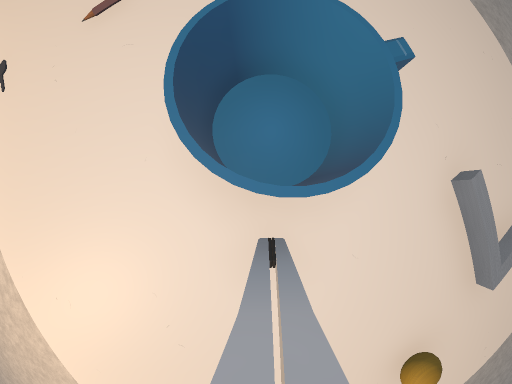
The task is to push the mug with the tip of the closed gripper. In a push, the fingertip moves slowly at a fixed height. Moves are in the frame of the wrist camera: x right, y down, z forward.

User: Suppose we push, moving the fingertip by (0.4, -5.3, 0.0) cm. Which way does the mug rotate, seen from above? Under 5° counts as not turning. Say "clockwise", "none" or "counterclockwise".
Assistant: none

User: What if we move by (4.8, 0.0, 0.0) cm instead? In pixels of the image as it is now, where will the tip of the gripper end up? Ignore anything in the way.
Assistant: (344, 238)
